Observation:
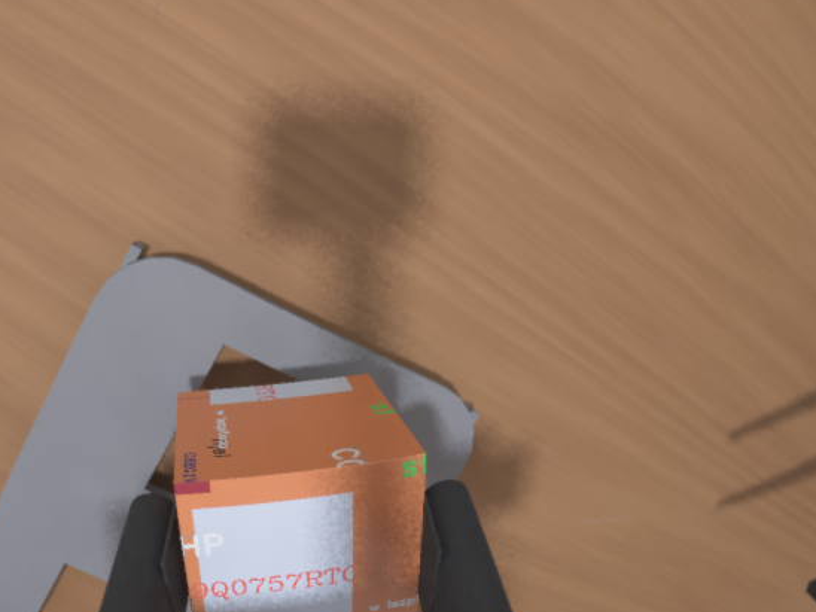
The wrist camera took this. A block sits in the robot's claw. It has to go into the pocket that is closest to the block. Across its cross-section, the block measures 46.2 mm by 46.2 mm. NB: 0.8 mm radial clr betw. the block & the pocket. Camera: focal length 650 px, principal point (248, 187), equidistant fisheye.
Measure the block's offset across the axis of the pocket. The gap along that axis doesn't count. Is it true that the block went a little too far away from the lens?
No

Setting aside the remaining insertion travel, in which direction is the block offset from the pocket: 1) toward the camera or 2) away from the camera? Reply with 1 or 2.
1

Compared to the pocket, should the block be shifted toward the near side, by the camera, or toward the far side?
Toward the far side, 2.0 mm.

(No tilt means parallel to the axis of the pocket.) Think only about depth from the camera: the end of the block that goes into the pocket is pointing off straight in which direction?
Toward the camera

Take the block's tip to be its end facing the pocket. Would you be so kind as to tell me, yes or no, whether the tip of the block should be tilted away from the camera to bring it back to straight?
Yes

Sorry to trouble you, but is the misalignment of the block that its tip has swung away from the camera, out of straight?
No

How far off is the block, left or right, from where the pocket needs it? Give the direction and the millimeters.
3.7 mm right

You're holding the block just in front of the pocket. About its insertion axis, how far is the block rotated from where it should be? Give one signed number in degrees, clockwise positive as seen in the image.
-32°

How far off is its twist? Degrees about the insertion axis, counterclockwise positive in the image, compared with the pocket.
+32
